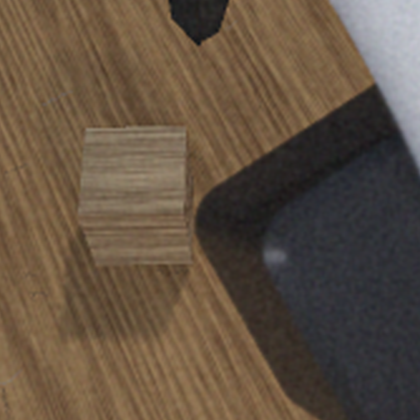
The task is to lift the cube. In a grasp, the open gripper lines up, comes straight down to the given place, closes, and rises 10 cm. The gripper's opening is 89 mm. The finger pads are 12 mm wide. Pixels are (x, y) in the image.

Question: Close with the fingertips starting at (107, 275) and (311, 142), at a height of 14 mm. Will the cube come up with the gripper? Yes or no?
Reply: No
